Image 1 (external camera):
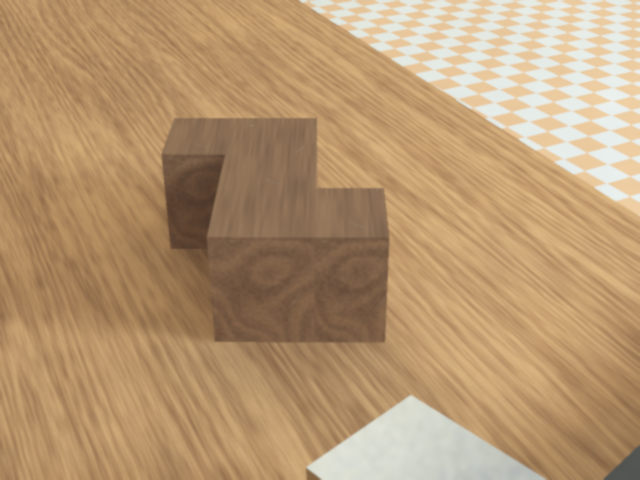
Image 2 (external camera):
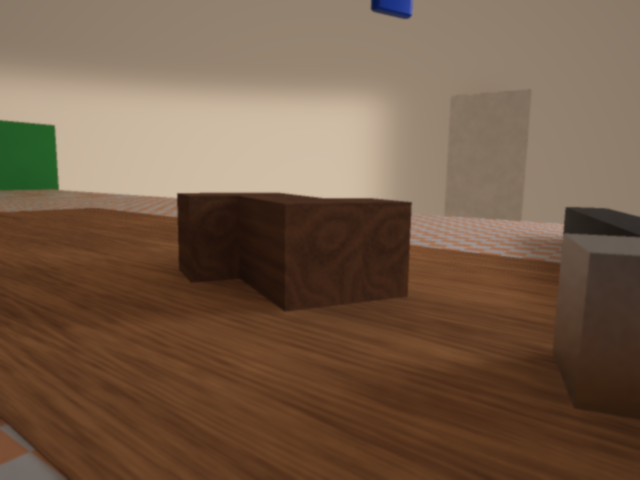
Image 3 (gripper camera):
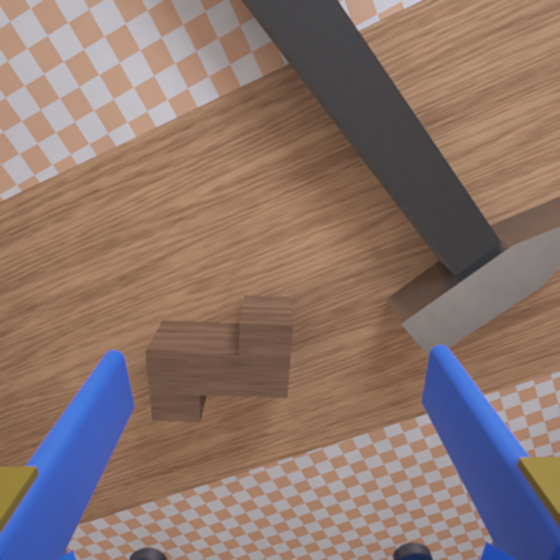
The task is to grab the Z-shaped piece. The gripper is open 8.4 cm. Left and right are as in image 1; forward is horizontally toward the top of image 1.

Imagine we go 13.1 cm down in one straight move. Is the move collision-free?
No.
